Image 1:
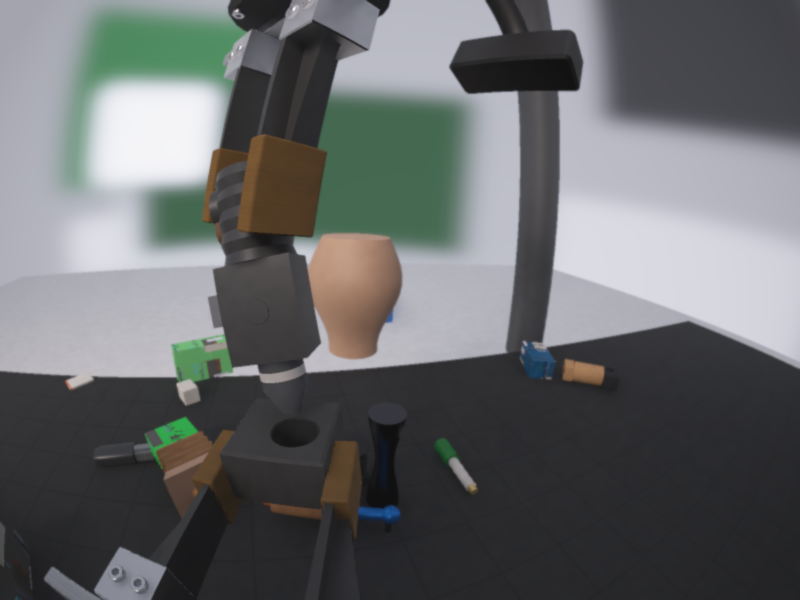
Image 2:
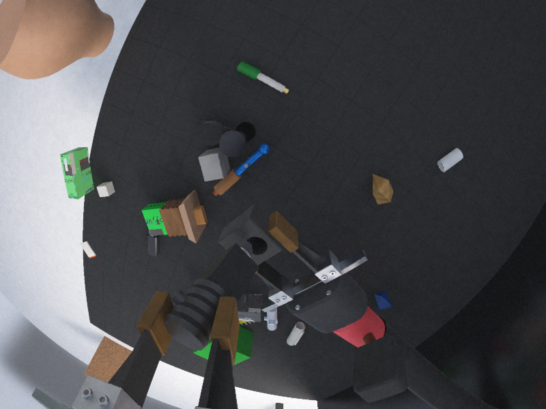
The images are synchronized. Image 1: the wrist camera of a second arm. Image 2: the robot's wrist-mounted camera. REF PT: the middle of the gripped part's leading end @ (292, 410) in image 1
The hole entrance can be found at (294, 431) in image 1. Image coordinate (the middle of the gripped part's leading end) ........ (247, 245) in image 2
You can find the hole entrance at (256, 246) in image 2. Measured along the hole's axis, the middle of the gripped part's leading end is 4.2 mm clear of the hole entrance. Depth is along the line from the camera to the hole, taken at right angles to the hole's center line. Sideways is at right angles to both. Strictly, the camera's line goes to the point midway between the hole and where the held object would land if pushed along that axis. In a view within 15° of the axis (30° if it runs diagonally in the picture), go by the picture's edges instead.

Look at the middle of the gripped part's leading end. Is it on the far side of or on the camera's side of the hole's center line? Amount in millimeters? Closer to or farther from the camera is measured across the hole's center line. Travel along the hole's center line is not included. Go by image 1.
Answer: 6.5 mm to the far side
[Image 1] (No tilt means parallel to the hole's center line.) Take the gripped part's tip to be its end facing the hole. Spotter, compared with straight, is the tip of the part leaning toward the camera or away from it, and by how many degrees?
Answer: Toward the camera, 12°
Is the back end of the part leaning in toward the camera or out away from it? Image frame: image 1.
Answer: away
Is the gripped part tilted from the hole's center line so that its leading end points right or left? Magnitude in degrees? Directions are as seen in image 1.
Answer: 5° right
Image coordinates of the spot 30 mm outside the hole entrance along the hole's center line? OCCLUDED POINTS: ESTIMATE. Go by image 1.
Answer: (281, 348)
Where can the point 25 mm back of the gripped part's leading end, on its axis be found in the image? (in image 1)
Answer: (275, 340)
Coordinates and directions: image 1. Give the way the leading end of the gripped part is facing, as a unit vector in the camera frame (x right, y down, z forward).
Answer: [0.16, 0.98, 0.09]
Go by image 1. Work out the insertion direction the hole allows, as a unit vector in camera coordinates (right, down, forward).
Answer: [0.00, 0.97, 0.26]
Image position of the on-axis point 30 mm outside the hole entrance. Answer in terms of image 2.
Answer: (249, 274)
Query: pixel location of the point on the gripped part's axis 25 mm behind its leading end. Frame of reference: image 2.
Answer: (231, 267)
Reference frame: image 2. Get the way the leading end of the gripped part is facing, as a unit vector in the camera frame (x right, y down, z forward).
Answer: [0.31, -0.42, 0.85]
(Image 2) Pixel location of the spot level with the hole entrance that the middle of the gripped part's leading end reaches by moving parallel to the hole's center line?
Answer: (248, 241)
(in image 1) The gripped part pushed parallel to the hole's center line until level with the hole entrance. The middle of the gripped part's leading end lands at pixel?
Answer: (294, 420)
